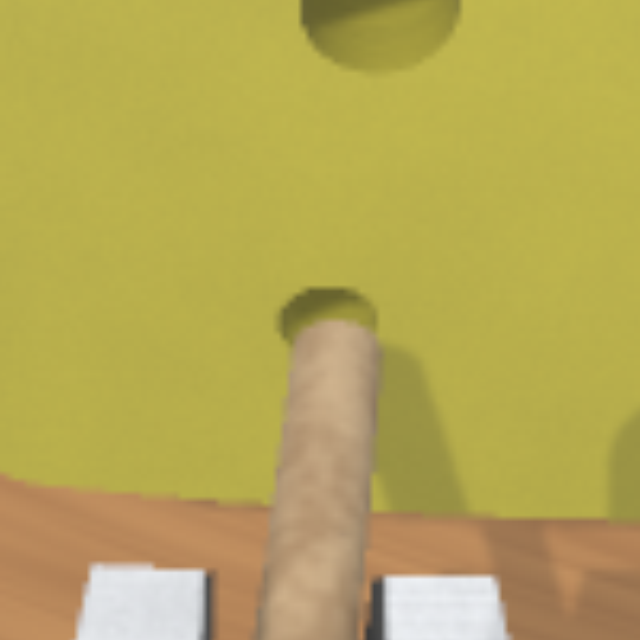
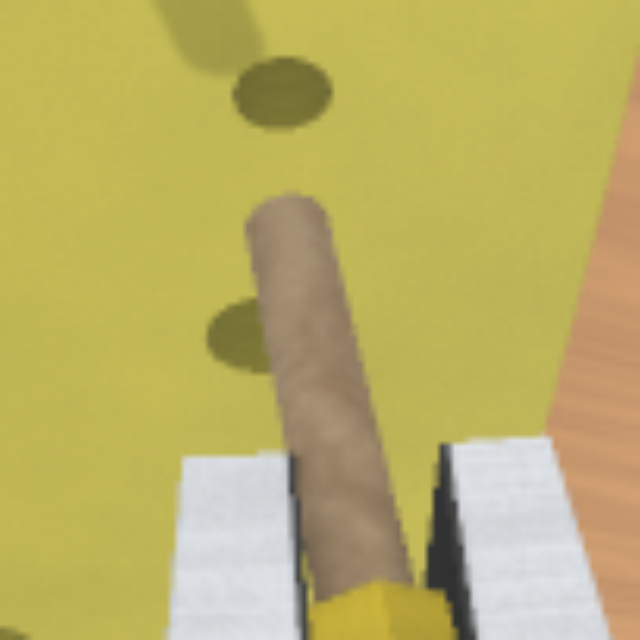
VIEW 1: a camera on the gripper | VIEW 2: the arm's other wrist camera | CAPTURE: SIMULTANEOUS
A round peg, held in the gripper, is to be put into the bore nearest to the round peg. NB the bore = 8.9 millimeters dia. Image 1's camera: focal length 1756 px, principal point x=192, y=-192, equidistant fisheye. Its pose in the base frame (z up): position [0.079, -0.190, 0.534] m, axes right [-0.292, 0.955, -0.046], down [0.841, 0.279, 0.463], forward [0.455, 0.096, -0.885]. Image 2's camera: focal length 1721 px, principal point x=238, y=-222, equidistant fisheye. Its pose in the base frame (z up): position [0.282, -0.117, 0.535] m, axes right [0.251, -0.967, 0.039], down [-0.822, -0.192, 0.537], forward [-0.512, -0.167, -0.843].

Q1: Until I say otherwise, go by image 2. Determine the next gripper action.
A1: Tilt the round peg's tail end 5° to the left, pivoting on its leading end. Move the round peg 1 mm to the right and 6 mm toward the viewer. Then guide it straight in.
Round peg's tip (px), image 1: x=338, y=348
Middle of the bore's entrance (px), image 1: x=327, y=322
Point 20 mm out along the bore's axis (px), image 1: x=330, y=493
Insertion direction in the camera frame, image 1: [0.05, -0.46, 0.89]
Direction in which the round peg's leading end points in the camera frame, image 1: [0.14, -0.49, 0.86]
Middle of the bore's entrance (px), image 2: x=282, y=94
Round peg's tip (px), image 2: x=285, y=221
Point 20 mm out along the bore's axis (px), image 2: x=296, y=262
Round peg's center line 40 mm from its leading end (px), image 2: x=367, y=605
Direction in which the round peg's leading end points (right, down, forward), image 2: [-0.13, -0.50, 0.85]
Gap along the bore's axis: 10 mm
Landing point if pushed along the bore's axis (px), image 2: x=279, y=145
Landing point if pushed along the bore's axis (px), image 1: x=335, y=270
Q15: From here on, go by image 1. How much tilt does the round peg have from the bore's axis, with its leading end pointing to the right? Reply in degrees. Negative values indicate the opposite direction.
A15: 5
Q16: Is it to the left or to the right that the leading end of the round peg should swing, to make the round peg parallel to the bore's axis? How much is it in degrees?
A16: Left, 5°
